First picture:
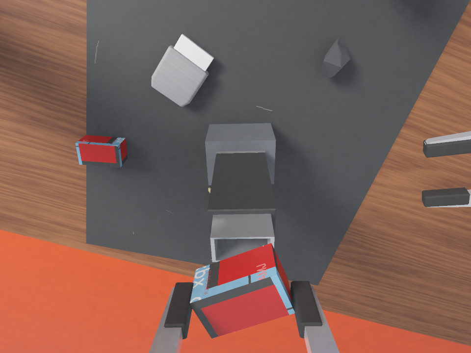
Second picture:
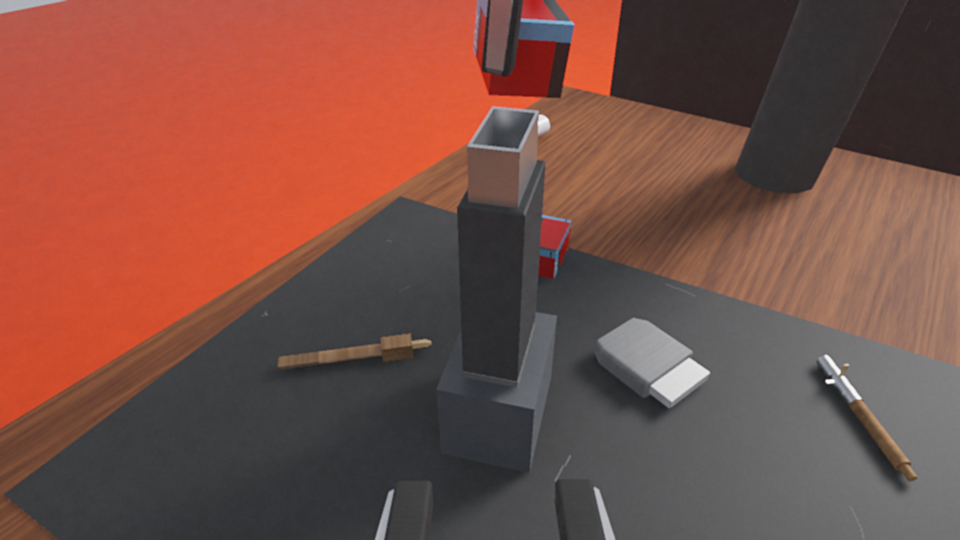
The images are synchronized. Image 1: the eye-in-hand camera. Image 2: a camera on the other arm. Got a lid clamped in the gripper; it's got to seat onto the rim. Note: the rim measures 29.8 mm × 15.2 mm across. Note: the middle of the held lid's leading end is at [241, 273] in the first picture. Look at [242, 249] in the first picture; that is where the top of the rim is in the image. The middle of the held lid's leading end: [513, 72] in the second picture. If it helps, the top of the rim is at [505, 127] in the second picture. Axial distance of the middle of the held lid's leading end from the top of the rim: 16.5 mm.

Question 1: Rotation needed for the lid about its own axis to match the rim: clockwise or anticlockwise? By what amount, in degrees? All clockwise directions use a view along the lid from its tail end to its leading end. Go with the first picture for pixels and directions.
22.1° clockwise
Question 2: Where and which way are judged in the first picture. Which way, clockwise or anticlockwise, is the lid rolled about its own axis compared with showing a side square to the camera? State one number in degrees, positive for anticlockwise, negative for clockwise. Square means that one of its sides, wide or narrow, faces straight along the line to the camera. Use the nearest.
22.3
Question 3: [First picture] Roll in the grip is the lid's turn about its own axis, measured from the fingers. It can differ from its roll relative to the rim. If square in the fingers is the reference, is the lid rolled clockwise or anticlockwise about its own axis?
anticlockwise
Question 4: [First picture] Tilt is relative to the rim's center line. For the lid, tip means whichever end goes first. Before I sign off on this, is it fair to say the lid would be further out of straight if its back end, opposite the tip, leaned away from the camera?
No
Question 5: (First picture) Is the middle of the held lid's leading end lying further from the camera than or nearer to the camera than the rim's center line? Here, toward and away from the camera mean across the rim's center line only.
nearer
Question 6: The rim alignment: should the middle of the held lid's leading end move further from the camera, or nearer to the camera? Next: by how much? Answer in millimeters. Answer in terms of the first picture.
2 mm further
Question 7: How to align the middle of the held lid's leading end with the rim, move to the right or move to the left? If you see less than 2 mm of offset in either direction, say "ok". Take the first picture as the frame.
ok
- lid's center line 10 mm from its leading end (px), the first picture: [242, 290]
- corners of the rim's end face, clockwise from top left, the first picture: [210, 237], [274, 236], [273, 261], [212, 262]
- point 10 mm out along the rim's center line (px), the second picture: [505, 95]
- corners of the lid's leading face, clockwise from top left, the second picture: [472, 49], [535, 53], [560, 98], [488, 95]
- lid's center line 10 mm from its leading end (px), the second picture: [518, 36]
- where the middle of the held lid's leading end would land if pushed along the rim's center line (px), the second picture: [512, 127]
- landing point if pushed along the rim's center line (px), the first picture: [241, 246]
